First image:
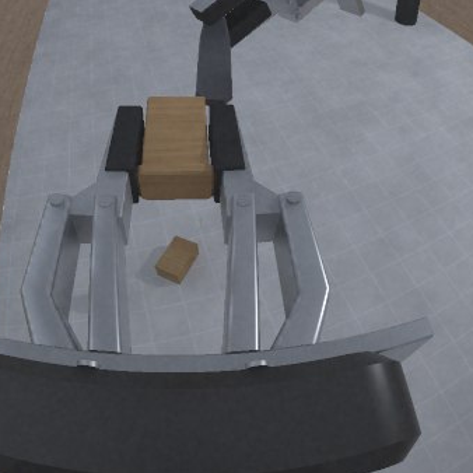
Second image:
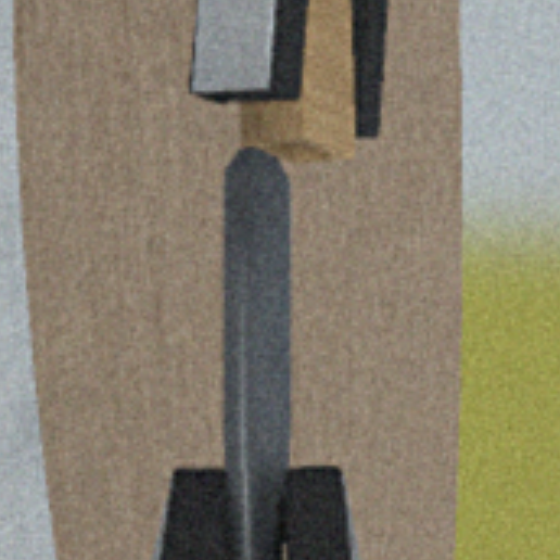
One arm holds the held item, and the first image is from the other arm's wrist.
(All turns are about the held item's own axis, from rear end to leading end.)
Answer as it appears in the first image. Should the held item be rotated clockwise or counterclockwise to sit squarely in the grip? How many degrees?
Counterclockwise, 30°
